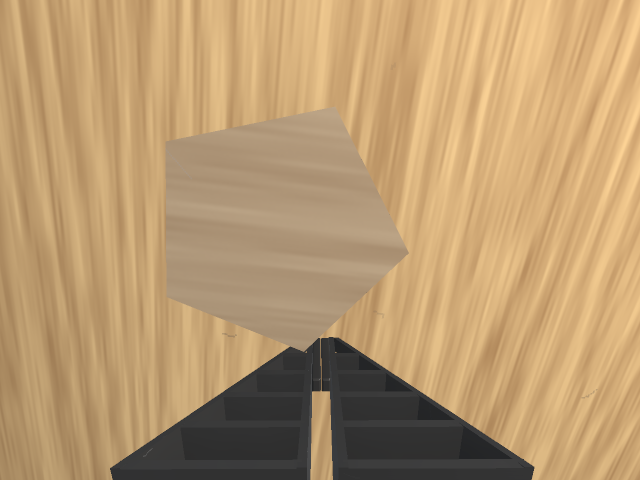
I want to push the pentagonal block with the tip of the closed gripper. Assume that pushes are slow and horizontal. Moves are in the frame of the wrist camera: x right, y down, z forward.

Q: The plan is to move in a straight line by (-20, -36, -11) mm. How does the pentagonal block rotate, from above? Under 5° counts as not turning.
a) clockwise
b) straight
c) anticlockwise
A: a
